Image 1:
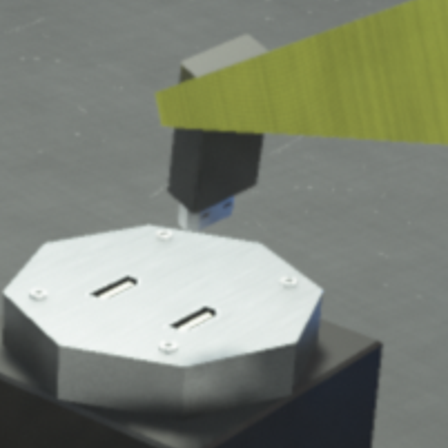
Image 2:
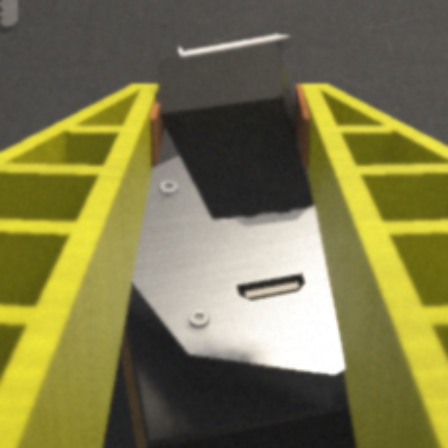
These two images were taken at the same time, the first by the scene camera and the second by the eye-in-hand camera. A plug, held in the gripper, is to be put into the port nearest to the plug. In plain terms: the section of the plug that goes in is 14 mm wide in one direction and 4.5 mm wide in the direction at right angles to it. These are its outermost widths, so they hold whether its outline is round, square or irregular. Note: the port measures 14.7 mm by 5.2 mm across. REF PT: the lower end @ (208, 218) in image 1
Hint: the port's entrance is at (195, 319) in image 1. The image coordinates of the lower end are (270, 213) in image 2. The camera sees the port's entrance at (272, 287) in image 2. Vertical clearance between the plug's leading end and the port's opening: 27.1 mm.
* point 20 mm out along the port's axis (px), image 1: (200, 240)
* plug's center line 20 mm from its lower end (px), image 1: (216, 151)
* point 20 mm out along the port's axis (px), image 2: (273, 225)
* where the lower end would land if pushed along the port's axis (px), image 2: (268, 300)
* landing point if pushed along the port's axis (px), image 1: (201, 325)
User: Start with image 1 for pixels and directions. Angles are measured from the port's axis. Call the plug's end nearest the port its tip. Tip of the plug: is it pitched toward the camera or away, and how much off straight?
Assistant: Away, 19°
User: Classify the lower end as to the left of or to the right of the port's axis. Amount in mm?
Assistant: 1.6 mm right
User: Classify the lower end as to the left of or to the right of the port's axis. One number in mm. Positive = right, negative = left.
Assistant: 1.6
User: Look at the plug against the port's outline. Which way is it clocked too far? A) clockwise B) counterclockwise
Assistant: A
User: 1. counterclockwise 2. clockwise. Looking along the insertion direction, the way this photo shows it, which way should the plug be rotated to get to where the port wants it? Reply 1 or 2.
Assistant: 1
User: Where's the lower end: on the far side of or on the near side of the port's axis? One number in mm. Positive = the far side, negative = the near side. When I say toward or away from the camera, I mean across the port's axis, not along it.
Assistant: -3.0
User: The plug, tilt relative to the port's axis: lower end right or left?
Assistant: left
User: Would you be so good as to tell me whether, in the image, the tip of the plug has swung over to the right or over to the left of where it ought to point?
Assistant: It has swung 3° over to the left.
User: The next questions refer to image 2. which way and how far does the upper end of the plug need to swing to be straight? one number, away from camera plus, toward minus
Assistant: +17°
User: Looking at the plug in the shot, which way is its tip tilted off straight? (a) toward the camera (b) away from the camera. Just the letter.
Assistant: b
